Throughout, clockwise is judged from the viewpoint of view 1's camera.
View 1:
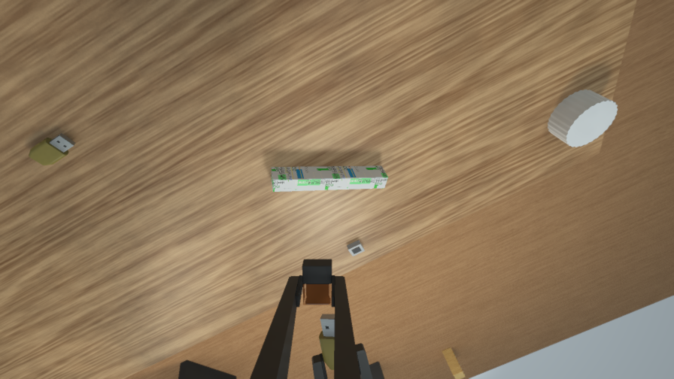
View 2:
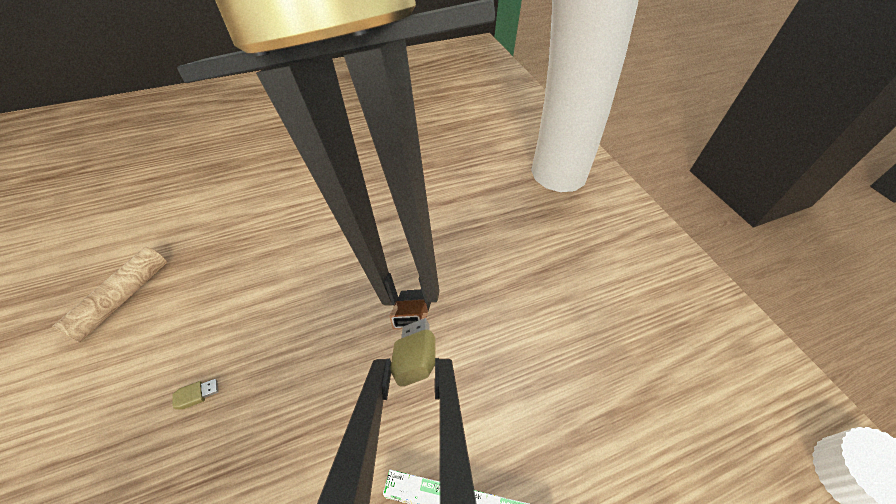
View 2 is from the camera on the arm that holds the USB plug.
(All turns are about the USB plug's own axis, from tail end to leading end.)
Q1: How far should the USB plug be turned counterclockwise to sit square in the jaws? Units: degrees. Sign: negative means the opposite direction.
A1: 24

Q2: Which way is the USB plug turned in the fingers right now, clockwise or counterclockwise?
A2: Clockwise
